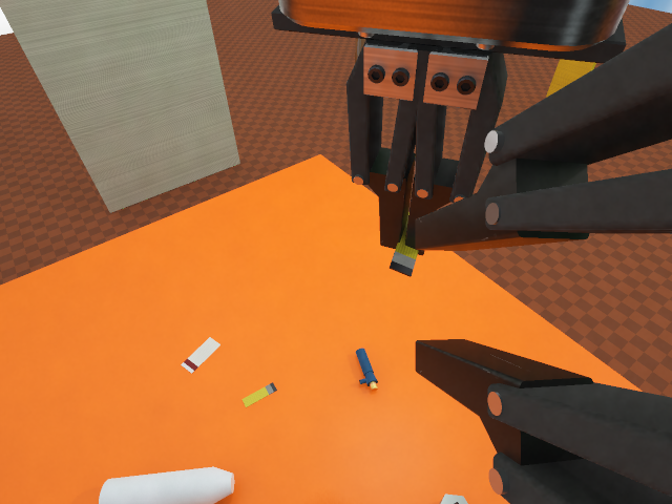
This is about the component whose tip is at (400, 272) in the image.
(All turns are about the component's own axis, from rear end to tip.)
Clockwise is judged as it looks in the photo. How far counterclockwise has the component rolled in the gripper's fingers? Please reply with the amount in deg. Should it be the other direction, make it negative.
-14
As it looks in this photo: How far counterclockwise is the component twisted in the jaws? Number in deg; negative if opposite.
-14
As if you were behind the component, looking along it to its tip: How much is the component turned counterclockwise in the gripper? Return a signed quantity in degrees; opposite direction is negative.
14
